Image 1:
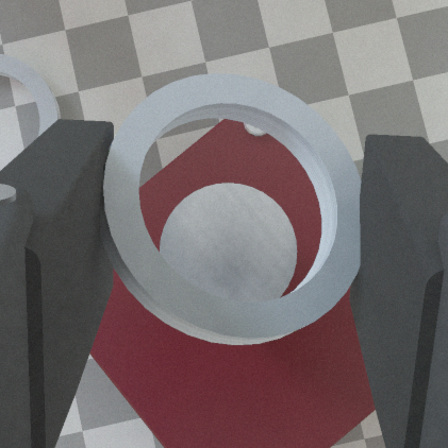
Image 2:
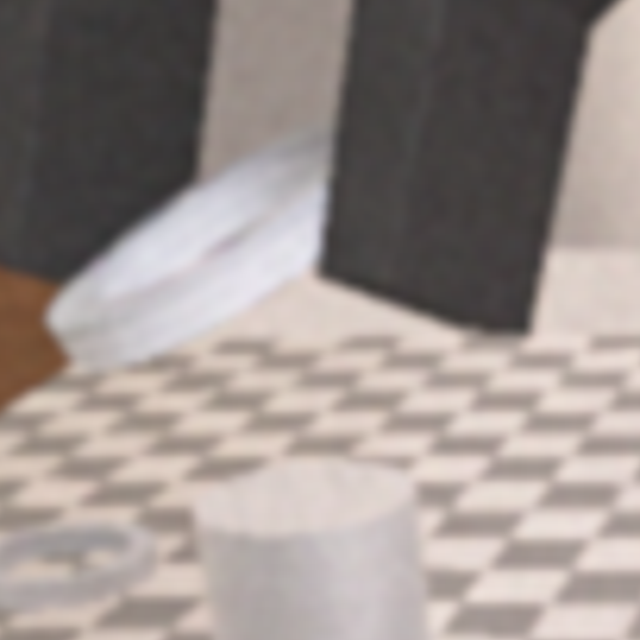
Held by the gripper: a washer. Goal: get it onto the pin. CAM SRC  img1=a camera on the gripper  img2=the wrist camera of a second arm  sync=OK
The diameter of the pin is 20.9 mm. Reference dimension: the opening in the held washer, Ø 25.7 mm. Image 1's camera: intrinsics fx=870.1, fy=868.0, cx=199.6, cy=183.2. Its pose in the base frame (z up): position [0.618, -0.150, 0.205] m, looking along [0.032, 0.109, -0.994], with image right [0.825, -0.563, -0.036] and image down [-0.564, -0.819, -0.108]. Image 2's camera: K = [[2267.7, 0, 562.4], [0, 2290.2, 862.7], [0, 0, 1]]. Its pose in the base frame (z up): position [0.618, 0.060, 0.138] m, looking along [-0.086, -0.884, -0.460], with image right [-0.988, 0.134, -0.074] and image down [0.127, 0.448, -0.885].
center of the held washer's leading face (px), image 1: [228, 210]
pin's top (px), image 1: [228, 251]
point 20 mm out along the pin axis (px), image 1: [227, 246]
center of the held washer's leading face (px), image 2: [242, 261]
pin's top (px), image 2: [304, 496]
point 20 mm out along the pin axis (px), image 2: [276, 280]
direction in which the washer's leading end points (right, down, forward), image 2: [0.48, 0.74, 0.47]
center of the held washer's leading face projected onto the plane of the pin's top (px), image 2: [276, 511]
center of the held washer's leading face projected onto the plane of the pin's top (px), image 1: [229, 222]

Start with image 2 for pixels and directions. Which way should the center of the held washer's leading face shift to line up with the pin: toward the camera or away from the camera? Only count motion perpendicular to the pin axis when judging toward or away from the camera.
away

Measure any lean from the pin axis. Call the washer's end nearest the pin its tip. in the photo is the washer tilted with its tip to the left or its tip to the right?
right

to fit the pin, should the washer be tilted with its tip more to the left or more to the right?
left

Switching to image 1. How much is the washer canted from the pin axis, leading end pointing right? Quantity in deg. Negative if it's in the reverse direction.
-20

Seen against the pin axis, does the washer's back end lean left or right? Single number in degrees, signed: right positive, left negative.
20

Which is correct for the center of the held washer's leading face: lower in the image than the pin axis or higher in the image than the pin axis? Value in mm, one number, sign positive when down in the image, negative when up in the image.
-4.4

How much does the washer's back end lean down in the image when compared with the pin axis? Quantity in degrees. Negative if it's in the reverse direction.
-14

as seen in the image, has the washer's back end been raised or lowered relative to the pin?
it's been raised.
